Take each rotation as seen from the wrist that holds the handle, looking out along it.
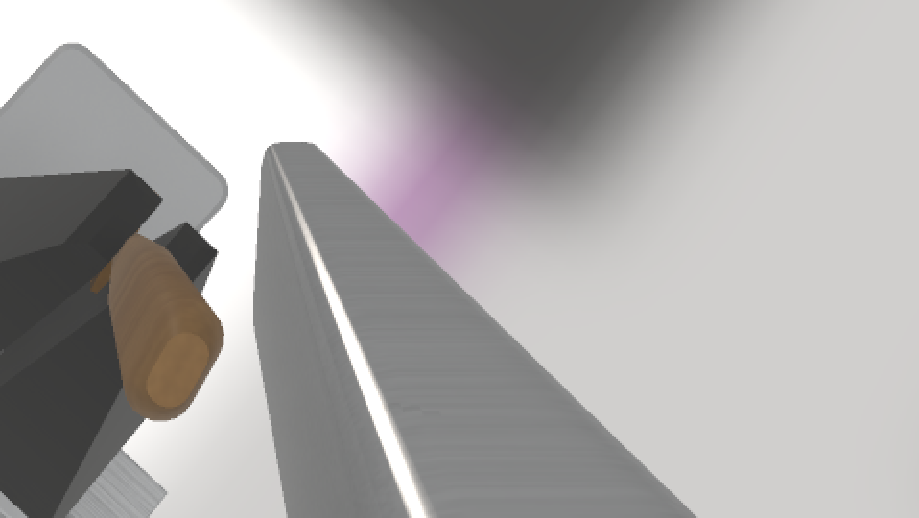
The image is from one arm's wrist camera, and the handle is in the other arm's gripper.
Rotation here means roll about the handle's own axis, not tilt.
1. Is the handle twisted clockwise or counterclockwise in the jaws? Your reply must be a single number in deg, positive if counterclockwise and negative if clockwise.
-14

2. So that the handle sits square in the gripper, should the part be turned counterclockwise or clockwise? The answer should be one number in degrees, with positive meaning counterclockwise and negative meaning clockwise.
14
